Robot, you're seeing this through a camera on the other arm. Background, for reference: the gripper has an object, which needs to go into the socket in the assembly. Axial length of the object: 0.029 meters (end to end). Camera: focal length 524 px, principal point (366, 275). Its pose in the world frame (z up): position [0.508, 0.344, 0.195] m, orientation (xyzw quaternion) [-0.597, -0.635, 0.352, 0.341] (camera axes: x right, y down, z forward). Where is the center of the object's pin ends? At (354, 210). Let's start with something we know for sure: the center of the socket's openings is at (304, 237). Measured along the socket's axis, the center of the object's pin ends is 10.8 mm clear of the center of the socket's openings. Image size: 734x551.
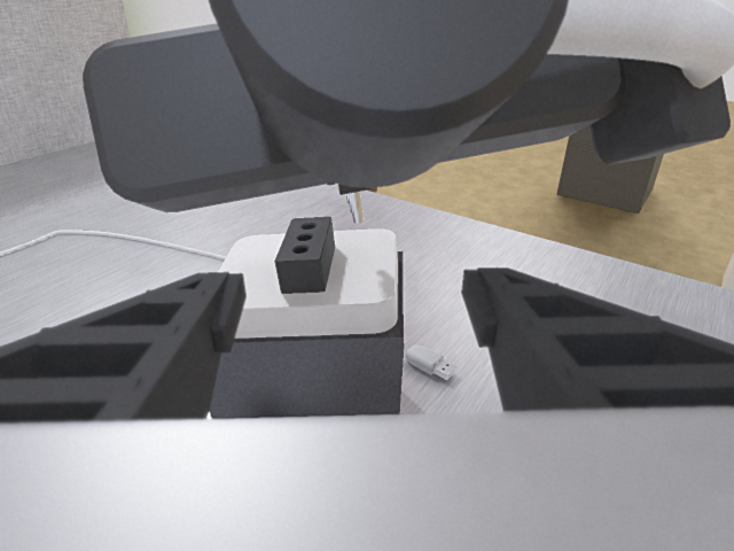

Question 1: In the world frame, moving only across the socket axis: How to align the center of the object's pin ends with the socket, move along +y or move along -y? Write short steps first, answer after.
Move right ≈ -24.7 mm, along [-0.17, 0.98, 0.10]
Move farther from the camera ≈ 1.5 mm, along [-0.99, -0.17, -0.02]
y: -24.7 × 0.98 + 1.5 × -0.17 = -24.5 mm
Final answer: -y

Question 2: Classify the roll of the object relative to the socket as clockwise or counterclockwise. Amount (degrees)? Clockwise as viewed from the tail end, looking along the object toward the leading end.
12 degrees counterclockwise

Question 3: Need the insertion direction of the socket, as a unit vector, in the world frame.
[0.00, 0.10, -1.00]

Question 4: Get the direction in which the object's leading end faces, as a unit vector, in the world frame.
[0.00, 0.15, -0.99]

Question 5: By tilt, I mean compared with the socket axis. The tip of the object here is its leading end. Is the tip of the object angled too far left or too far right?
Too far right

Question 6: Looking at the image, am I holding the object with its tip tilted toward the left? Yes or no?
No

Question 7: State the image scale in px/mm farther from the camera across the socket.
0.9

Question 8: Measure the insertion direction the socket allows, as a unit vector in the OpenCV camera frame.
[0.09, 0.85, 0.51]

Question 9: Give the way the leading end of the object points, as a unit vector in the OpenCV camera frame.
[0.14, 0.85, 0.51]

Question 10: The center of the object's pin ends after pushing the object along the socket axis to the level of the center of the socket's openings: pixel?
(357, 231)
